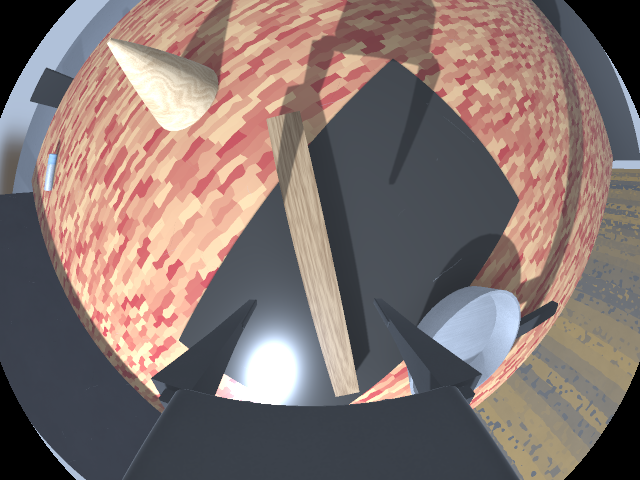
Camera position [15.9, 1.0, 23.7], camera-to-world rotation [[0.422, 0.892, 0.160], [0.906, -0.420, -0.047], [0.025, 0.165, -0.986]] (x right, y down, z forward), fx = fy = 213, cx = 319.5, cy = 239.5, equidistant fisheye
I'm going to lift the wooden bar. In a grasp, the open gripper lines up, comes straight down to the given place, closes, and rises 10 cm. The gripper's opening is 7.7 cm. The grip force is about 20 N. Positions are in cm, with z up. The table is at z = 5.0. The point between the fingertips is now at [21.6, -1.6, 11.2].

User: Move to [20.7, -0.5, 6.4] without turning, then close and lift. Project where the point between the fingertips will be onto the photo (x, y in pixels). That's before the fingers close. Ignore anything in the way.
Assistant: [322, 264]

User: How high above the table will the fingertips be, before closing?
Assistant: 1.4 cm

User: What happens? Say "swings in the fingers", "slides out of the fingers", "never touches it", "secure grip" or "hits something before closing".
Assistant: secure grip

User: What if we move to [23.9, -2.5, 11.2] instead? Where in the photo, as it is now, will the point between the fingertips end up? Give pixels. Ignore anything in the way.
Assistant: [318, 334]

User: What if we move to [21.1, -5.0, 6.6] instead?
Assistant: [277, 290]

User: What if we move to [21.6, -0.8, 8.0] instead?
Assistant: [324, 280]

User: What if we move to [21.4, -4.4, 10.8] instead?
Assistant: [277, 313]
